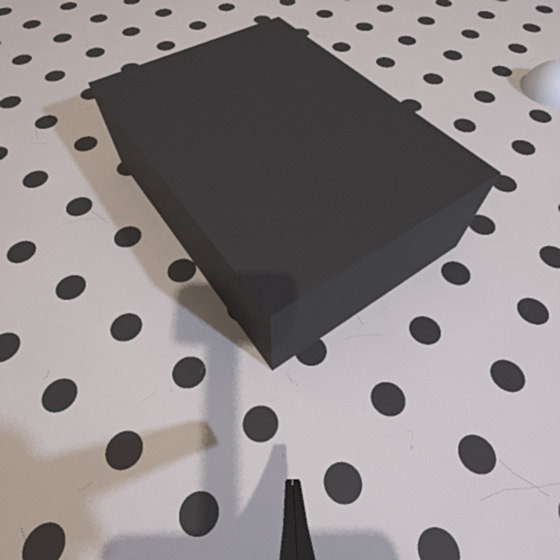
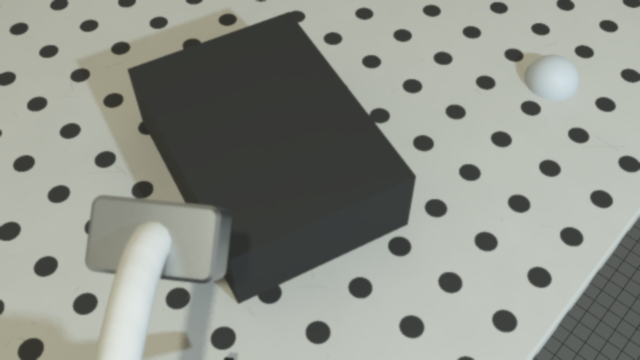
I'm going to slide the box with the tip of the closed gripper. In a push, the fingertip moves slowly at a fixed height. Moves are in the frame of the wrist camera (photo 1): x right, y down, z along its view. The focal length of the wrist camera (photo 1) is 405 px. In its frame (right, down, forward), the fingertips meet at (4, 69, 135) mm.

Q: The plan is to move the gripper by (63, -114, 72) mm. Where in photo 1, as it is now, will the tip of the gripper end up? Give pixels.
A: (411, 192)

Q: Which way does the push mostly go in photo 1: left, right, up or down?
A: up

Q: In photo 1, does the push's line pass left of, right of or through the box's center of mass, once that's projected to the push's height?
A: Right of it

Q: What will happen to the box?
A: It slides, and turns counterclockwise by about 20° (seen from above).

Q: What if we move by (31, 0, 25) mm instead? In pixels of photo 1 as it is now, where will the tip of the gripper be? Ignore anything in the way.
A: (369, 454)

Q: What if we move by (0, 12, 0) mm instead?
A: (292, 524)
